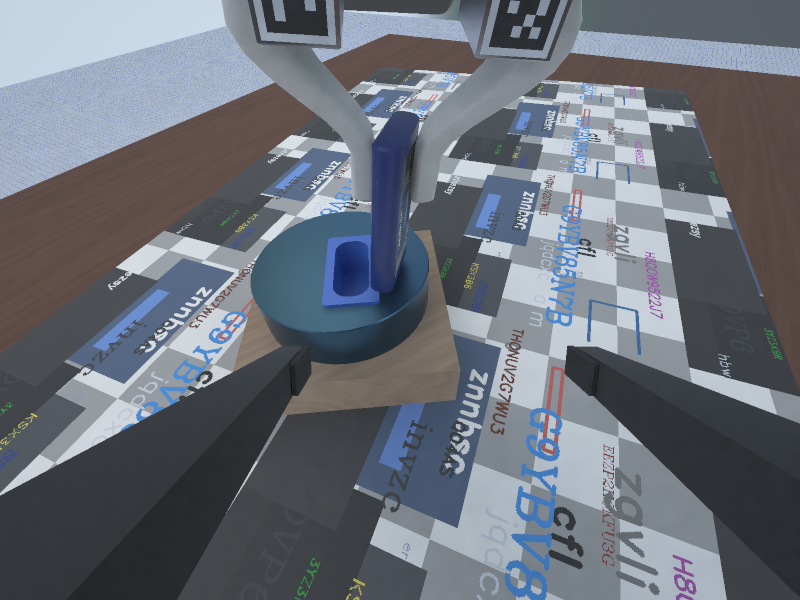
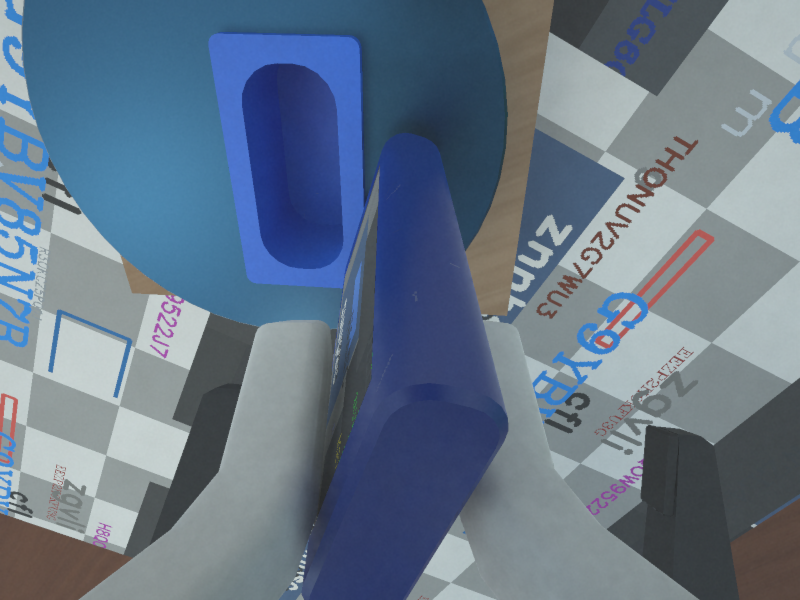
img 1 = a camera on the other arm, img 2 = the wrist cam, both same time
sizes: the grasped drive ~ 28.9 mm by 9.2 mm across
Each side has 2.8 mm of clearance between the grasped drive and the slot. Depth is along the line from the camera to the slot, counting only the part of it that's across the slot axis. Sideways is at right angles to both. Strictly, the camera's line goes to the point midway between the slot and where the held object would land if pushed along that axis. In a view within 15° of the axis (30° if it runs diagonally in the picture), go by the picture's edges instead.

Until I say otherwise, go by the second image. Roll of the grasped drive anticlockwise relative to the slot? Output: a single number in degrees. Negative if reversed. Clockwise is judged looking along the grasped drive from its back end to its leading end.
-17

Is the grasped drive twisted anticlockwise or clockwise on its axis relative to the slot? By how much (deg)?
17° clockwise

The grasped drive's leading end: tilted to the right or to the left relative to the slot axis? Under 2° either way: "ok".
left

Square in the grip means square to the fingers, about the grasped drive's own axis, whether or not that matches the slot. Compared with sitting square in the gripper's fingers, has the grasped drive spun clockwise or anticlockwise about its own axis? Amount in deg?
17° clockwise
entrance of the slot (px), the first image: [351, 266]
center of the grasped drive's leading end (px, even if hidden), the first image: [388, 268]
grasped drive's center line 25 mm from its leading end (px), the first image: [392, 217]
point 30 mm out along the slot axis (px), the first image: [340, 205]
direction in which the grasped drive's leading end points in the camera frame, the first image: [-0.07, 0.67, 0.74]
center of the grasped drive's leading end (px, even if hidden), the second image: [389, 219]
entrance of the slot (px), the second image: [295, 177]
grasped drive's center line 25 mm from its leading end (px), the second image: [390, 303]
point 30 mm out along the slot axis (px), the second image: [230, 266]
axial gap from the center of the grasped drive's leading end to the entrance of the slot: 0.23 cm
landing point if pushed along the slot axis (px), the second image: [391, 213]
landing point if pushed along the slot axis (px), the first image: [389, 272]

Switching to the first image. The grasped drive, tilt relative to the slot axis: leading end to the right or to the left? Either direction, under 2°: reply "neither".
left

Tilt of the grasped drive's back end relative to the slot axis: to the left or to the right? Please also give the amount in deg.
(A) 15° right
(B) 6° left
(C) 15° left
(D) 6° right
D
